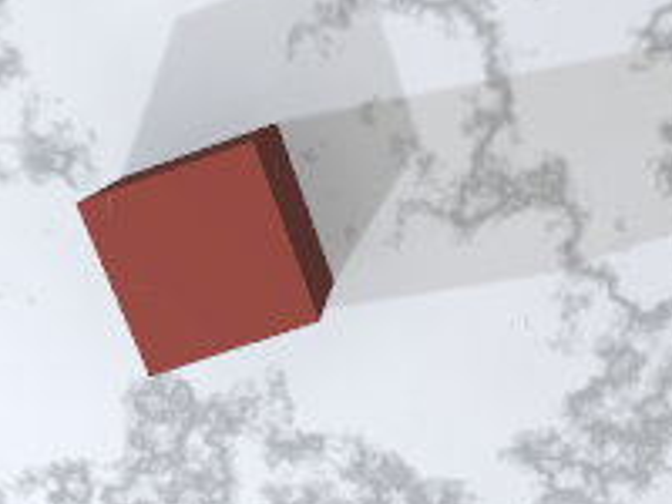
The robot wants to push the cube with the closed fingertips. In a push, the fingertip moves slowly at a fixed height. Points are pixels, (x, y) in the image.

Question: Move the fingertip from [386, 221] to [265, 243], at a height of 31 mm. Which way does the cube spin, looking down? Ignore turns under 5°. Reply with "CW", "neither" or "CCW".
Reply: neither
